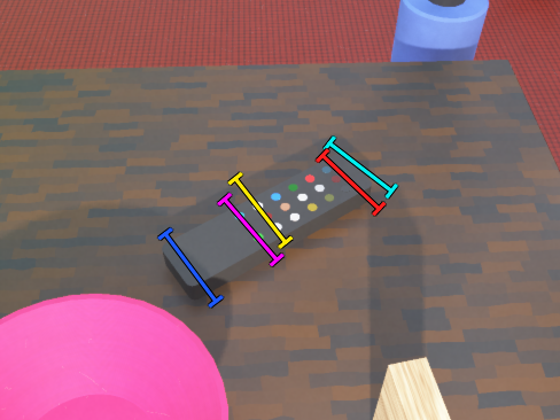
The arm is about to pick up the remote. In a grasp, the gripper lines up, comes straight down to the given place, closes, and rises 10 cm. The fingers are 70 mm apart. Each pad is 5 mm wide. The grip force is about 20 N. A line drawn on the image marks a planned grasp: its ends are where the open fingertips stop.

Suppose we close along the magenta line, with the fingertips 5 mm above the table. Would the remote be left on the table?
No
